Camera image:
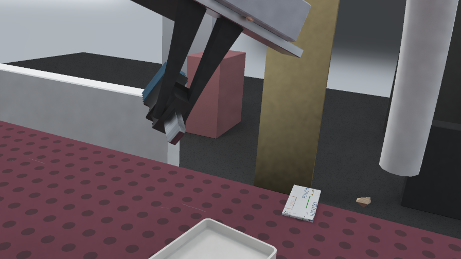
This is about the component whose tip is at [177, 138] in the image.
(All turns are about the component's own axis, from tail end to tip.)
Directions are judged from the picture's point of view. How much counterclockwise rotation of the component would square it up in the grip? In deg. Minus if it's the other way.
7
